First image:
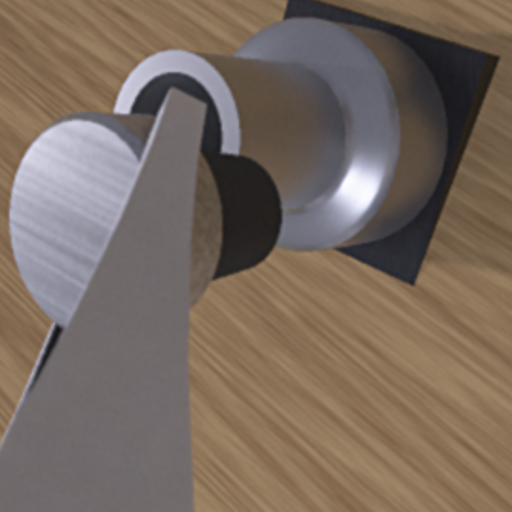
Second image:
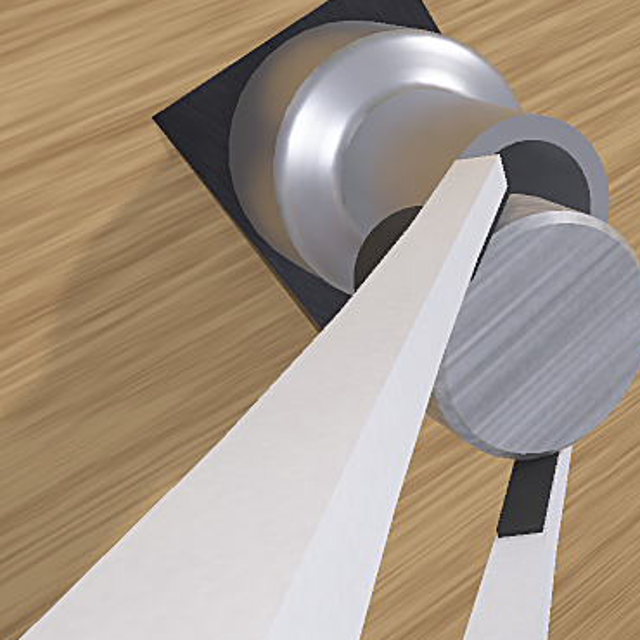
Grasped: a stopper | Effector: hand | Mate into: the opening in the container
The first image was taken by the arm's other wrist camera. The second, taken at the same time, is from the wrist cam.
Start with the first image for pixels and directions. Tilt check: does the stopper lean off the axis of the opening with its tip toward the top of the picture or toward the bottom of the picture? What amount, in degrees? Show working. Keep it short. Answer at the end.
Tip at [235, 212]
20 mm back along its center line: [131, 222]
If it were straight, that would be at [131, 224]
The difference has a component of 2.0 px toward the top of the picture
At about 8.3 px/mm, that's 2.0 / 8.3 = 0.2 mm
Its tail end leans asin(0.2 / 20) = 1° that way, so its tip points toward the bottom of the picture
Final answer: 1° down
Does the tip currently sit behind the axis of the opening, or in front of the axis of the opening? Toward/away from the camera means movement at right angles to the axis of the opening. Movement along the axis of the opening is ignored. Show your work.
The first image: tip at [235, 212], opening at [172, 136]
The second image: tip at [419, 272], opening at [529, 213]
Let g be the gap along the axis, d the offset away from the first image's camera, and s the offset downward in the first image
s ≈ 11.3 mm
In the first image it looks -8.3 mm out along the axis: 0.67 g + 0.74 d - 0.04 s = -8.3
In the second image it looks 10.9 mm across the axis (down is positive): -0.97 d - 0.23 s = 10.9
Solving: g = 3.7 mm, d = -13.9 mm
Final answer: In front
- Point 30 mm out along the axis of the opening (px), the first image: [6, 136]
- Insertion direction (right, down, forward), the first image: [0.55, -0.08, 0.83]
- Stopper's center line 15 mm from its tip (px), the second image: [484, 305]
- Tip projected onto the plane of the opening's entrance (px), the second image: [404, 265]
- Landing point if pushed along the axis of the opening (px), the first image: [251, 211]
